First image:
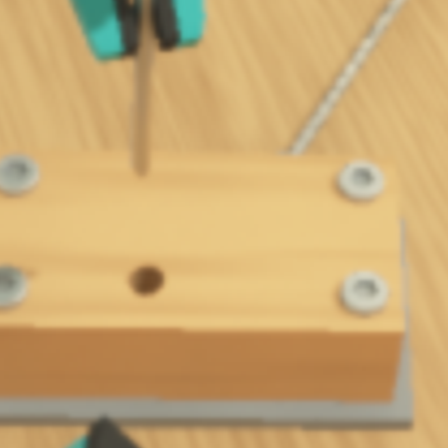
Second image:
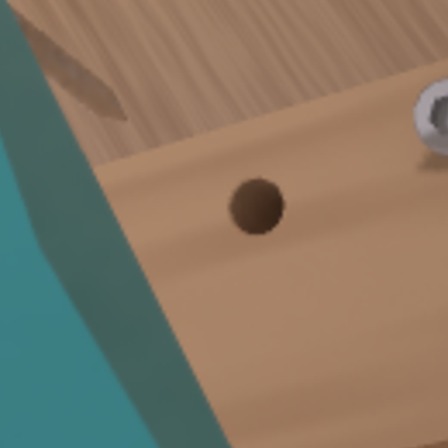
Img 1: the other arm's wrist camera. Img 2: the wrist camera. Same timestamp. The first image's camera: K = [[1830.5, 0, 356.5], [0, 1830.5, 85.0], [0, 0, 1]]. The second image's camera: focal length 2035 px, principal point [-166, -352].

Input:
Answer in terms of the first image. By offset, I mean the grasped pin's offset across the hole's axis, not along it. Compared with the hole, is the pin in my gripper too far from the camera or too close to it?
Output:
It's too close to the camera.
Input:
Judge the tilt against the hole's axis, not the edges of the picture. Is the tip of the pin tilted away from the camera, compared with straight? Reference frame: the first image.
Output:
Yes
